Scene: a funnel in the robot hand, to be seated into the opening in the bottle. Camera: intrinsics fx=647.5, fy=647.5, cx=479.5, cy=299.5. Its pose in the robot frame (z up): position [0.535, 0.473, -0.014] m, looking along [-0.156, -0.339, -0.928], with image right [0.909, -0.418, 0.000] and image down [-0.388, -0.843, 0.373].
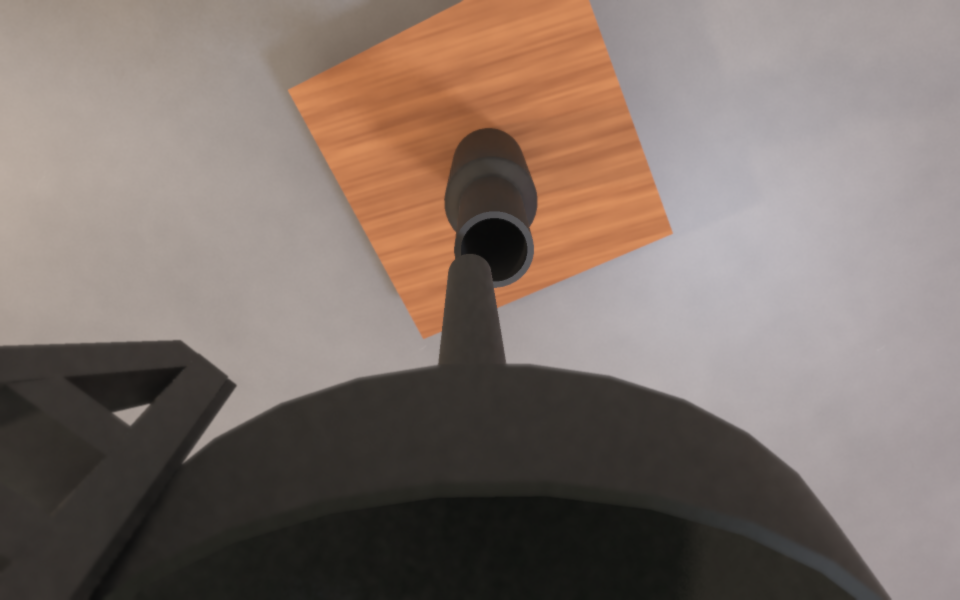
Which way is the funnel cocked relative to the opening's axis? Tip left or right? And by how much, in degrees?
Left, 1°
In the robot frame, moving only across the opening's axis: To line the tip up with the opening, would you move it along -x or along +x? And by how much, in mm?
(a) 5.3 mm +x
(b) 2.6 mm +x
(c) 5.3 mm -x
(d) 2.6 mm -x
a
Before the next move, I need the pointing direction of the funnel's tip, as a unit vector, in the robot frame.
[0.00, 0.05, -1.00]
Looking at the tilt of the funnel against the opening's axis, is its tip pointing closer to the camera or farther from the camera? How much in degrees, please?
Closer, 3°
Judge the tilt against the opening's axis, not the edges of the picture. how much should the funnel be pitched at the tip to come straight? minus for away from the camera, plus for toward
-3°
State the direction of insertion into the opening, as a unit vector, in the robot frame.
[0.00, 0.00, -1.00]
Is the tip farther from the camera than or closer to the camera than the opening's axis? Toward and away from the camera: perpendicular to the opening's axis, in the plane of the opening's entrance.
Farther
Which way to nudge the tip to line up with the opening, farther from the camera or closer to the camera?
Closer
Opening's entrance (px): (494, 250)
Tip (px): (469, 274)
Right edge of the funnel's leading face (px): (491, 273)
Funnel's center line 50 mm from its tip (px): (474, 434)
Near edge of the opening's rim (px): (494, 217)
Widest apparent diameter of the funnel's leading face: 43 px
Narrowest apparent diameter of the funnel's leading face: 40 px
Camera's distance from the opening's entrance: 12.8 cm
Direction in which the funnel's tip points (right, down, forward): [-0.03, -0.42, 0.91]
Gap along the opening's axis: 6.9 mm
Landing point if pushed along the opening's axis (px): (470, 262)
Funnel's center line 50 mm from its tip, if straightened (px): (463, 417)
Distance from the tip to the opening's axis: 5.4 mm
